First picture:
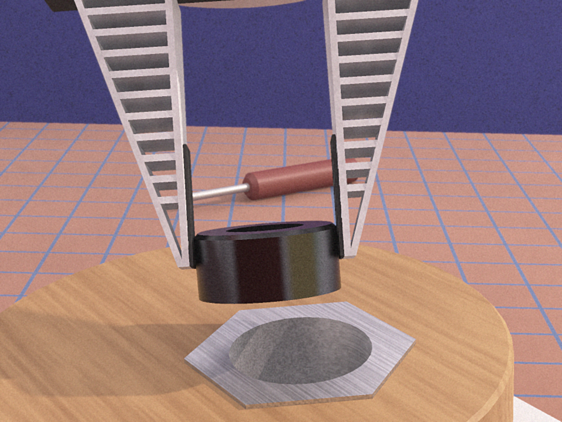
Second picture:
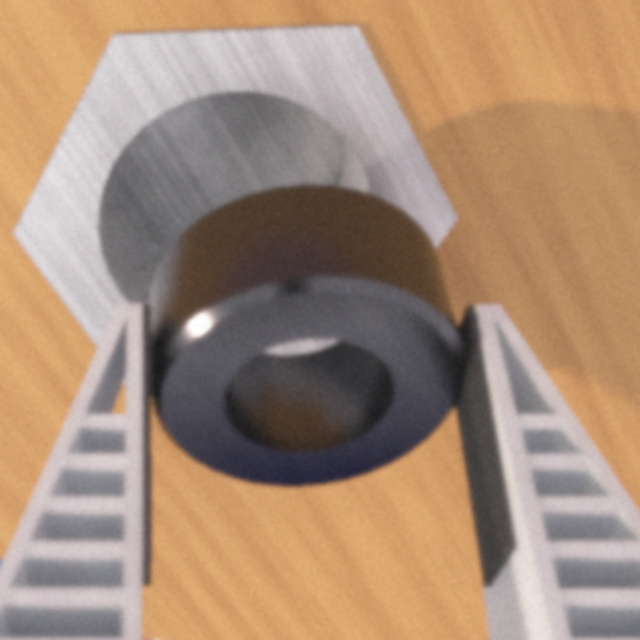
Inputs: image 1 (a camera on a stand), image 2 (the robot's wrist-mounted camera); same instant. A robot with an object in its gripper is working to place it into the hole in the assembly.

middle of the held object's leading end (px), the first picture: [270, 292]
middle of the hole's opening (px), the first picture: [300, 348]
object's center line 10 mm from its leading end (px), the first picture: [266, 248]
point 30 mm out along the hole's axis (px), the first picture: [292, 224]
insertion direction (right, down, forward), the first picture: [0.06, 0.93, 0.35]
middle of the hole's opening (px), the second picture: [234, 226]
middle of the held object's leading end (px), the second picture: [294, 299]
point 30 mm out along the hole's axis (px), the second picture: [254, 350]
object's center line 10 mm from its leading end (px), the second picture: [304, 366]
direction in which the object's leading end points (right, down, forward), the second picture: [-0.02, -0.76, 0.65]
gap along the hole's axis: 13.0 mm
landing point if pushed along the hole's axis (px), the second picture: [283, 250]
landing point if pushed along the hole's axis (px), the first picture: [273, 344]
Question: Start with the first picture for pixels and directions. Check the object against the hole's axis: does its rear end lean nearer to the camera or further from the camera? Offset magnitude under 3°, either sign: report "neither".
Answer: further
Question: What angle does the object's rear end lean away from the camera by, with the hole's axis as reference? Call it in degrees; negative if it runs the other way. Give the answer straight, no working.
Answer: 17
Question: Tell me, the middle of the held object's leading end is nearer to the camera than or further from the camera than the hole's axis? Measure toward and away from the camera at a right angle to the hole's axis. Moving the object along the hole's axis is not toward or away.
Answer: further
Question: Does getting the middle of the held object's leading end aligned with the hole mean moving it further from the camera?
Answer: no
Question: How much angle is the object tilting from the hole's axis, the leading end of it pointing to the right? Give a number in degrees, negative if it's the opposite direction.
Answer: 1
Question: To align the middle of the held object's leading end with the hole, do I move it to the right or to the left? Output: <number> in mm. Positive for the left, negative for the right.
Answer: -6.0
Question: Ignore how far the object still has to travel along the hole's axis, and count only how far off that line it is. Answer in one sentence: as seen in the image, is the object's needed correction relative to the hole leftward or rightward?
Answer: Its needed correction is rightward.
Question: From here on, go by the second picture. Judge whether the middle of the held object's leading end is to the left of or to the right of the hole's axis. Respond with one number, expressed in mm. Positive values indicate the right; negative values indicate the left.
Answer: 5.1
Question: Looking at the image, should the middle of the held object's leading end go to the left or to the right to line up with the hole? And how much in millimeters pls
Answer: 5.1 mm left
